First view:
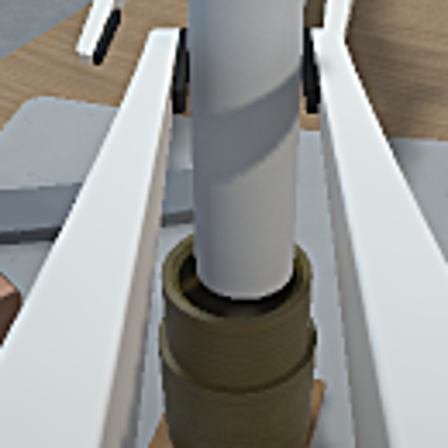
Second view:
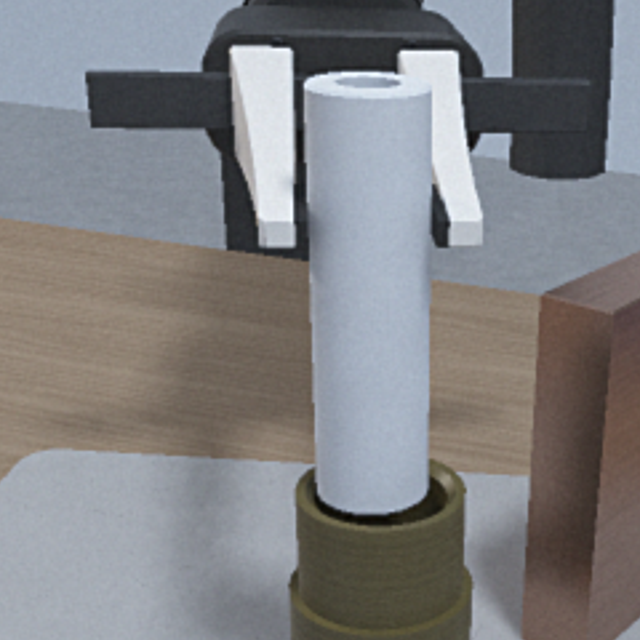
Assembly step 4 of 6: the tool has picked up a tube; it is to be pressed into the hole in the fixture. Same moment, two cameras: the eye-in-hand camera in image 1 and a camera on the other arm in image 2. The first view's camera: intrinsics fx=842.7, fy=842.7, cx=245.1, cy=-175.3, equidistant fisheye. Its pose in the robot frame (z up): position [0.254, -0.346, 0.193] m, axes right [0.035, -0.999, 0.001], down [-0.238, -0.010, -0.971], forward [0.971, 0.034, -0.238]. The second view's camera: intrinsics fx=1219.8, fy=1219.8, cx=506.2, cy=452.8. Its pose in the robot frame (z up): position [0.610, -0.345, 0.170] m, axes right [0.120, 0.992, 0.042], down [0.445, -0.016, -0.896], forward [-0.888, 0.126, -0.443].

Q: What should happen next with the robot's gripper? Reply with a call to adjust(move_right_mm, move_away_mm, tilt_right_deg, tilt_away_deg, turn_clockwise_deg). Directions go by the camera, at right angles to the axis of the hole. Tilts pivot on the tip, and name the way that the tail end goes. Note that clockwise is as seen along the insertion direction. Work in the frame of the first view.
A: adjust(-1.7, -1.1, 0, 0, 0)
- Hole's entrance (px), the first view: (236, 271)
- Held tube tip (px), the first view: (244, 265)
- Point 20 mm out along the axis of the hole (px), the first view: (236, 206)
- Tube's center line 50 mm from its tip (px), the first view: (245, 80)
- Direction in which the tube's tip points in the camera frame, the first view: [0.00, 0.97, 0.24]
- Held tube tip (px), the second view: (372, 486)
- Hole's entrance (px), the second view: (380, 489)
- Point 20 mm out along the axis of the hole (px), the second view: (380, 396)
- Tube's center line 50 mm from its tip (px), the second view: (369, 240)
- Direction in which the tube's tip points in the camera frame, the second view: [-0.04, 0.90, 0.44]
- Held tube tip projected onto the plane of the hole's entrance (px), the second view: (372, 491)
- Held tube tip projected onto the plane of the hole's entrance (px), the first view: (244, 268)
